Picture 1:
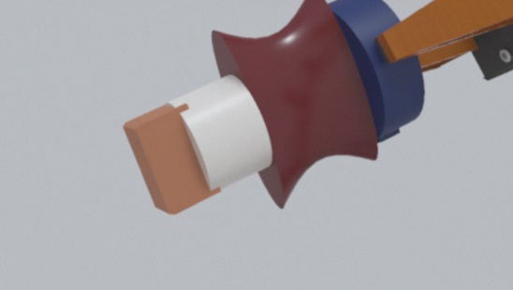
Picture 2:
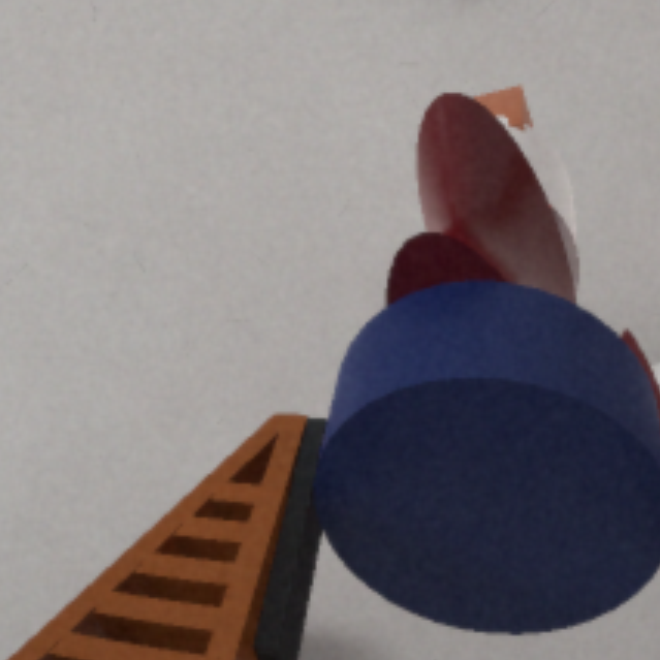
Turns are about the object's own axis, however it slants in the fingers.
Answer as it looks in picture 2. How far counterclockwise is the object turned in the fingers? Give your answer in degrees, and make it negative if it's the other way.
16
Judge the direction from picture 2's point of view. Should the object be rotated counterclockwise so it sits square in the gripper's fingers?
no
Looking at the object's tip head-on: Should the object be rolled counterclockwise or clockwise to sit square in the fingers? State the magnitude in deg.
counterclockwise, 16 degrees
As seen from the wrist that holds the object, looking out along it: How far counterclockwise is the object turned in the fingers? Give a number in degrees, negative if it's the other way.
16
